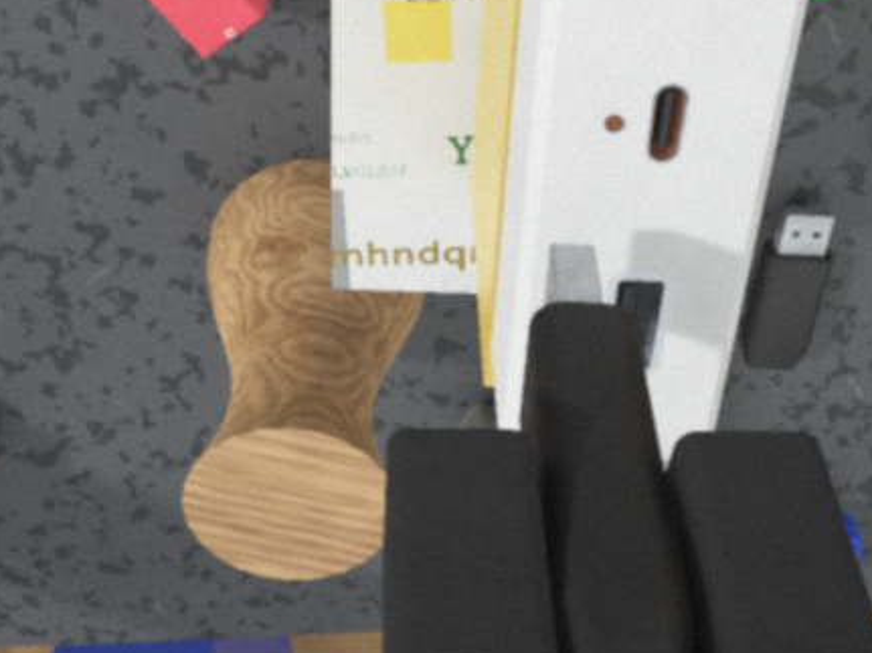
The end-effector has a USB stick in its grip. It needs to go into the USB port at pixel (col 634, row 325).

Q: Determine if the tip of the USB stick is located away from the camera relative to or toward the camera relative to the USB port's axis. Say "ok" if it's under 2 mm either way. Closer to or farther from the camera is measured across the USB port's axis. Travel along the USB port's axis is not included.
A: Toward
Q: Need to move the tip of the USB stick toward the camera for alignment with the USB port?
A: No
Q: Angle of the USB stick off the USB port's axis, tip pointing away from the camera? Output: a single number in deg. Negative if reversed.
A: 1
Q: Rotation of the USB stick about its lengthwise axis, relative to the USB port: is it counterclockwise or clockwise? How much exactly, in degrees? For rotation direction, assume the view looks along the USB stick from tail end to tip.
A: 0°
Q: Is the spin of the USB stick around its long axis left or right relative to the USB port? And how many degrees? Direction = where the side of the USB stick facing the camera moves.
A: 0°
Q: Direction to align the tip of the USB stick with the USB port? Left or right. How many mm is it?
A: Right, 6.3 mm
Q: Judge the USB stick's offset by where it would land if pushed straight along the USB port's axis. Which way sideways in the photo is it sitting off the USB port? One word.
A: left
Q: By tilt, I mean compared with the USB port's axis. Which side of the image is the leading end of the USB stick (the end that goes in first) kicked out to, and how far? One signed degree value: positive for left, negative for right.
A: -2°
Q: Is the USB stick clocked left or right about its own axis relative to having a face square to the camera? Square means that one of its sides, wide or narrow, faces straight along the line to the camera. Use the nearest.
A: Right
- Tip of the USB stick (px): (566, 290)
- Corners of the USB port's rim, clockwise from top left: (618, 279), (665, 280), (650, 369), (604, 367)
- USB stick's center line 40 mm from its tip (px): (606, 634)
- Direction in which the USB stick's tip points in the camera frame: [0.06, -0.49, 0.87]
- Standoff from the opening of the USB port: 7.8 mm
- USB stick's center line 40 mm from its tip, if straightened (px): (627, 636)
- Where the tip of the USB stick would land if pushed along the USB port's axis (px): (558, 245)
